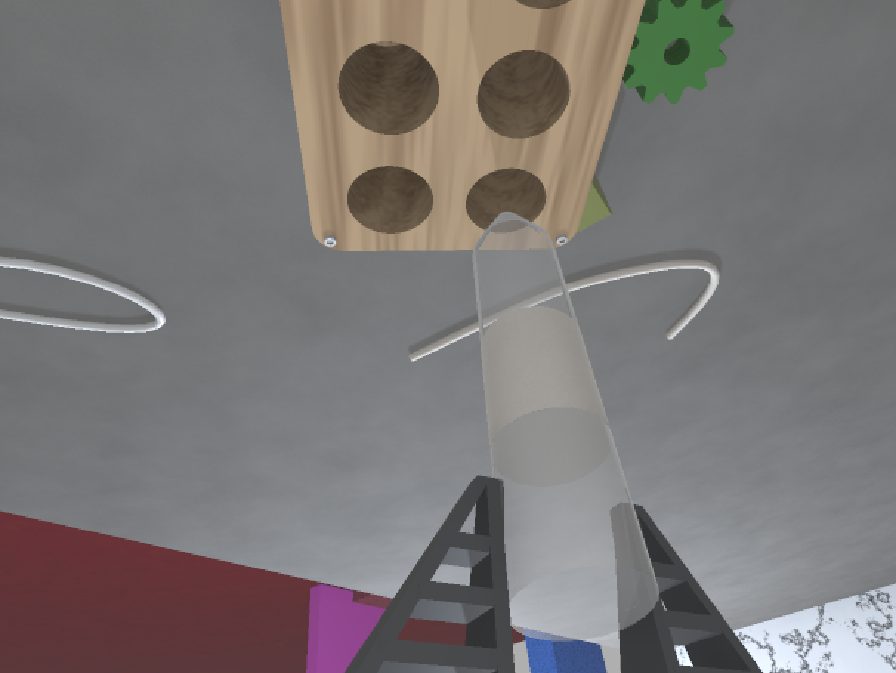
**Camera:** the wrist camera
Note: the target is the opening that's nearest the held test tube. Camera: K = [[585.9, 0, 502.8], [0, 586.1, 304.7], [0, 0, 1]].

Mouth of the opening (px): x=506, y=202
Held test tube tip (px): x=506, y=219
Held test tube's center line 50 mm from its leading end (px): x=524, y=310
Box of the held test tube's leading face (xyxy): [497, 211, 515, 227]
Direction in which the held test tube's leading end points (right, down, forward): [-0.09, -0.61, 0.79]
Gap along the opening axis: 7 mm
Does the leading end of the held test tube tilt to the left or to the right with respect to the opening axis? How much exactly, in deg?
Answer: Right, 1°
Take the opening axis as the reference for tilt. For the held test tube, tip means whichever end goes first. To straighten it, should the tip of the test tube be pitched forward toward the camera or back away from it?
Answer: The tip should be pitched forward toward the camera.
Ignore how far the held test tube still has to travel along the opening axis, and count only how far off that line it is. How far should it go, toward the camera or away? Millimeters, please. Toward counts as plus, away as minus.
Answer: +2 mm
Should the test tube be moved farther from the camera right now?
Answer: No
